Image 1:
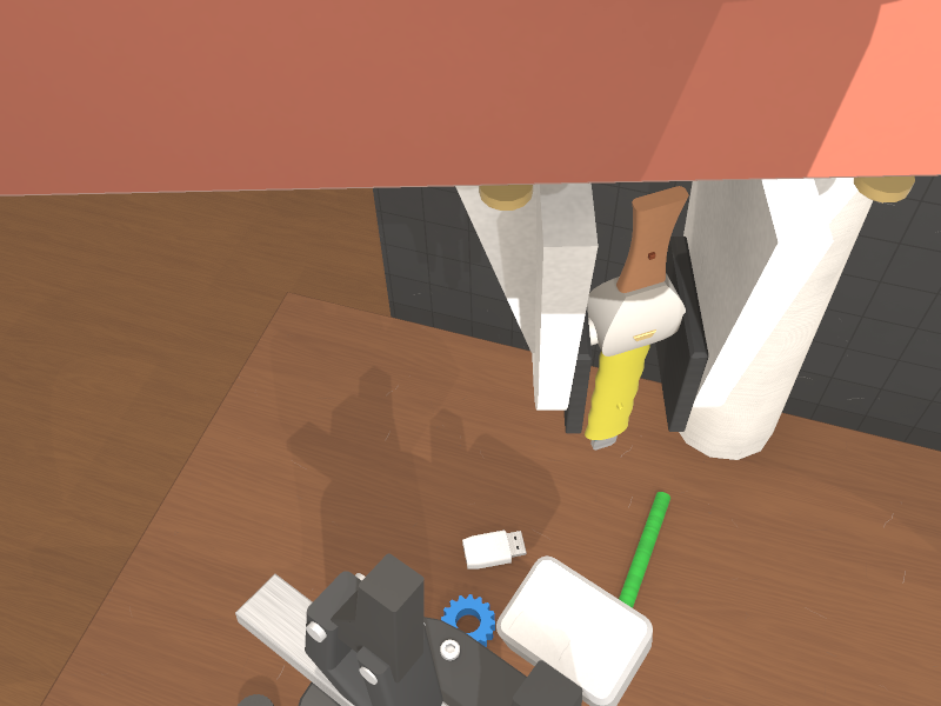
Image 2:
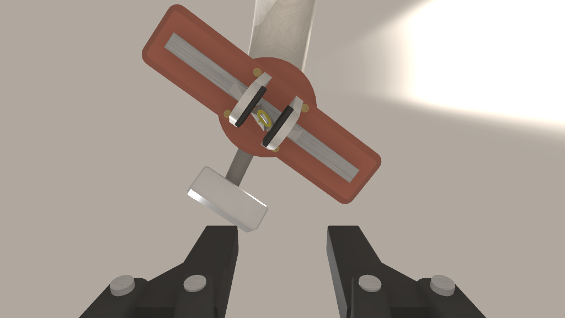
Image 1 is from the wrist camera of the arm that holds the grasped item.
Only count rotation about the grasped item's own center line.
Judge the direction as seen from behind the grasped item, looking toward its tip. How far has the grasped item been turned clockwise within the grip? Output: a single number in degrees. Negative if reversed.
-18
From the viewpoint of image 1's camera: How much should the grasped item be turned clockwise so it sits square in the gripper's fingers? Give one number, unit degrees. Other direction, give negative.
+18
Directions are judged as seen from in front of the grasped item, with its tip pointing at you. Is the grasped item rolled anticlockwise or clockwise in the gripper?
Clockwise
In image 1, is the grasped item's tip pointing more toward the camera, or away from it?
Away
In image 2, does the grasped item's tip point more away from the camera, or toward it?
Toward
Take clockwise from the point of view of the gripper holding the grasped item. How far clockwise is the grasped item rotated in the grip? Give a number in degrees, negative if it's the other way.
-18
